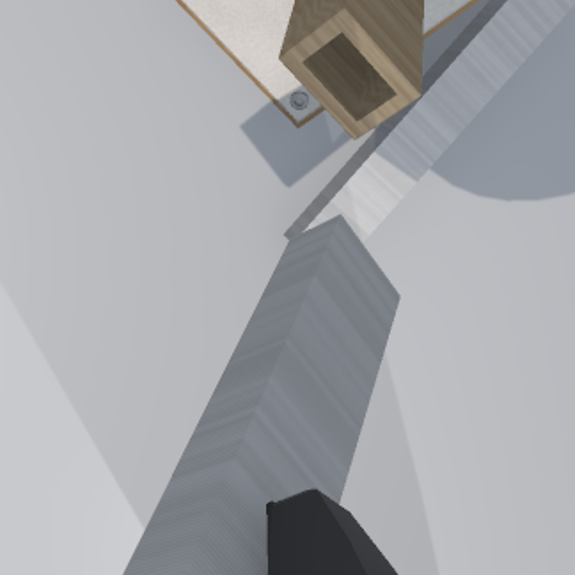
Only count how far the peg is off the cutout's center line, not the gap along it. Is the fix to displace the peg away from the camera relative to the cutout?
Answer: No

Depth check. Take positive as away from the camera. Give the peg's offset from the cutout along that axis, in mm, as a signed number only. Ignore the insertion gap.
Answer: +4.9

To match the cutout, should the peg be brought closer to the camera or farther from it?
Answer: Closer

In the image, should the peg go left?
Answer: Yes

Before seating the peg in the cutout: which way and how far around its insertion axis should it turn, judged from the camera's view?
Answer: counterclockwise 4°

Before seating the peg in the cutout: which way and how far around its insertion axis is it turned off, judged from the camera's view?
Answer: clockwise 4°

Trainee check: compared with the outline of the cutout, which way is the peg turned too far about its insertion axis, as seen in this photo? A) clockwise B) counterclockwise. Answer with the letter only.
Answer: A

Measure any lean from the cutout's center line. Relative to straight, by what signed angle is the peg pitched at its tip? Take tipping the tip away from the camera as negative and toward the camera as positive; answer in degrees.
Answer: -4°

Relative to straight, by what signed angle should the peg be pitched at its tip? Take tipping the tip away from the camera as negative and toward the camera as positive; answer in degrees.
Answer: +4°

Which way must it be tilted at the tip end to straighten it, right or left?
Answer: left
